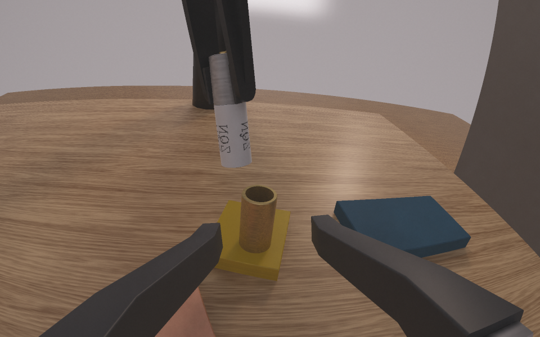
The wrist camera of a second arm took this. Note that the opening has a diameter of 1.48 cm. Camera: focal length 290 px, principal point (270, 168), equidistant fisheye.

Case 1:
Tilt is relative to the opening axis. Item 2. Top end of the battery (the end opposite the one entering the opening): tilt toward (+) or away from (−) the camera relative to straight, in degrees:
-9°

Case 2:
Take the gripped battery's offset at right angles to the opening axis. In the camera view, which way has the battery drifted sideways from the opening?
To the left

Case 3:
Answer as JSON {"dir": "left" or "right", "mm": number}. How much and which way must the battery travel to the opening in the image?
{"dir": "right", "mm": 12.3}

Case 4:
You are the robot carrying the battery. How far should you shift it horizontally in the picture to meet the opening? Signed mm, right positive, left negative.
+12.3 mm

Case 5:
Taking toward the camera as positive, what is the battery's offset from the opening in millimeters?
5.1 mm

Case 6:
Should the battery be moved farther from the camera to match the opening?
Yes

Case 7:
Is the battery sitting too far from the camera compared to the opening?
No

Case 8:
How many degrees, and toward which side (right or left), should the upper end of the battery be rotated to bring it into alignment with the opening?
10° to the right

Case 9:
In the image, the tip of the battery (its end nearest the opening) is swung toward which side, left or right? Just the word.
right
